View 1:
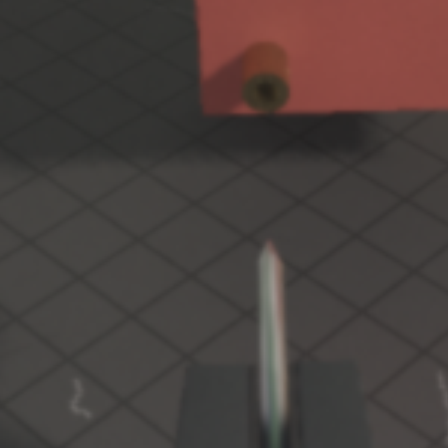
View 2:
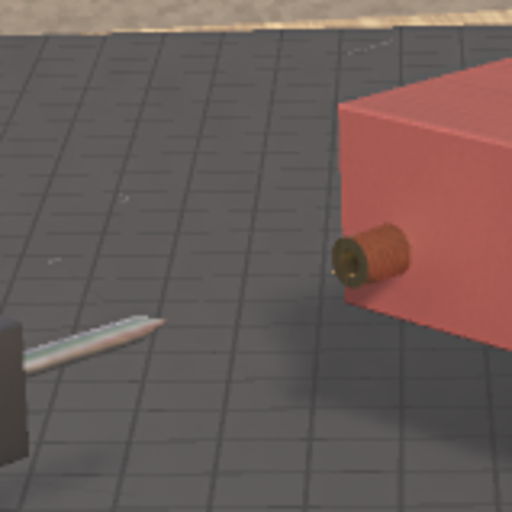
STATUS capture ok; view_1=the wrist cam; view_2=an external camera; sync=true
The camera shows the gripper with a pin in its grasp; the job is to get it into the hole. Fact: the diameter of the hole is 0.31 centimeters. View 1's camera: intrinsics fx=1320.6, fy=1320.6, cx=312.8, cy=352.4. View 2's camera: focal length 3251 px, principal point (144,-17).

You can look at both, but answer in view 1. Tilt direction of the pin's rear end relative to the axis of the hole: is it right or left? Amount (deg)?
0 degrees
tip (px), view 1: (268,241)
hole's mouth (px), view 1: (265,93)
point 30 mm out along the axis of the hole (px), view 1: (270,258)
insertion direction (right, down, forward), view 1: [-0.04, -0.72, 0.69]
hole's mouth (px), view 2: (349,263)
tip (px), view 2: (165,320)
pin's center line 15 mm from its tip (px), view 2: (56,355)
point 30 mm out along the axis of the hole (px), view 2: (147,327)
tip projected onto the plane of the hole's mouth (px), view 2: (348,262)
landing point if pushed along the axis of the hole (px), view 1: (264,92)
